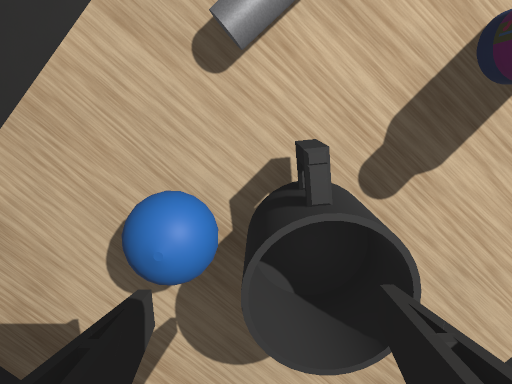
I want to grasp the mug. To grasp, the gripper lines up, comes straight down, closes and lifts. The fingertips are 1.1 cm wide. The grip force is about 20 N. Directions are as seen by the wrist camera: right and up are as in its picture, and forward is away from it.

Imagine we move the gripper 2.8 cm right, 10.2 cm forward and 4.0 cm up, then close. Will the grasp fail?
No.
